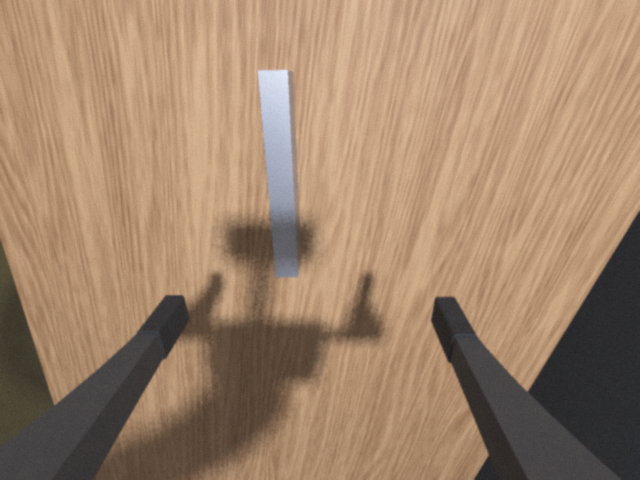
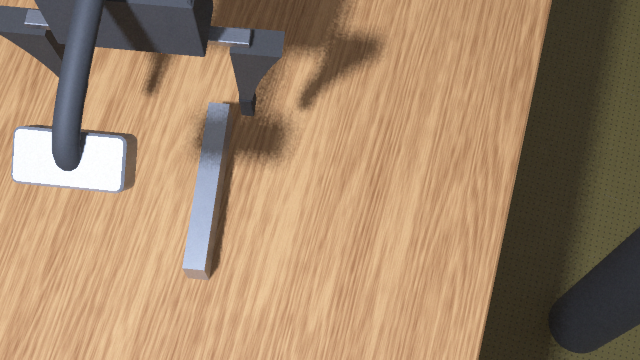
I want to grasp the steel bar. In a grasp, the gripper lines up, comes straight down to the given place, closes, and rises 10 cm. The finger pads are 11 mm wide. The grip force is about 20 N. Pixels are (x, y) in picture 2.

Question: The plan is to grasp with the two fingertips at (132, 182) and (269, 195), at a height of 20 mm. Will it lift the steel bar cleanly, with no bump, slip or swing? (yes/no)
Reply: yes
